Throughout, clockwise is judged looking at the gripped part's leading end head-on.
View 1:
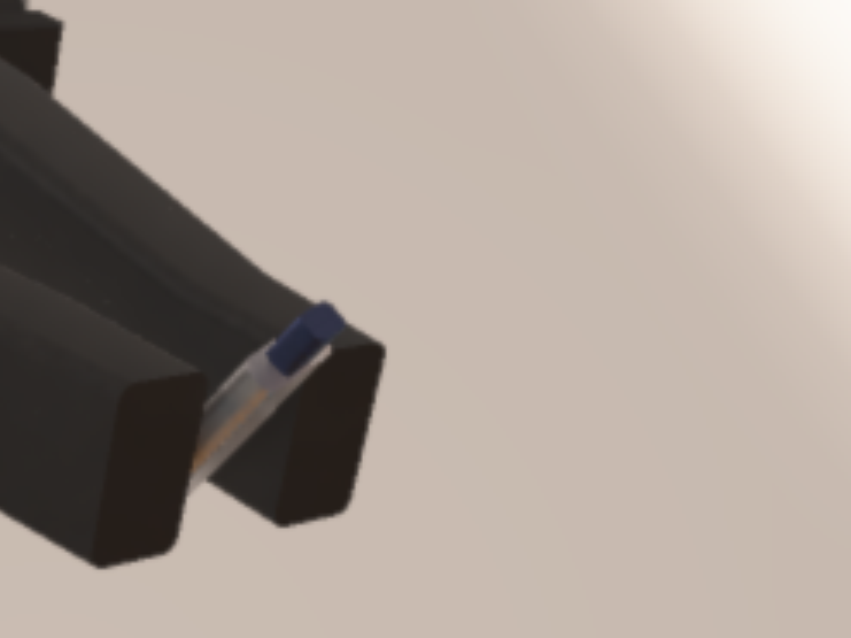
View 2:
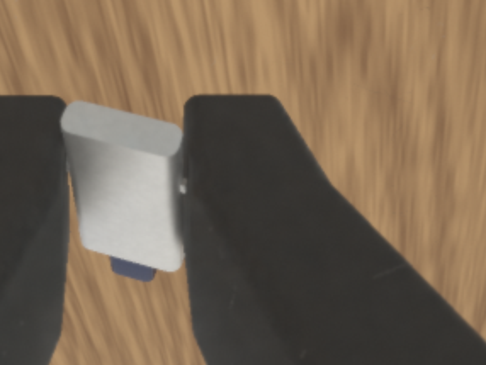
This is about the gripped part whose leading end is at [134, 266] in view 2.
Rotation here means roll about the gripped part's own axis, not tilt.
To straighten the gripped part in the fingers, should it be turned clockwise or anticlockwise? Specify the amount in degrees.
18° clockwise
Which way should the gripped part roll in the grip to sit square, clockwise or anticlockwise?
Clockwise
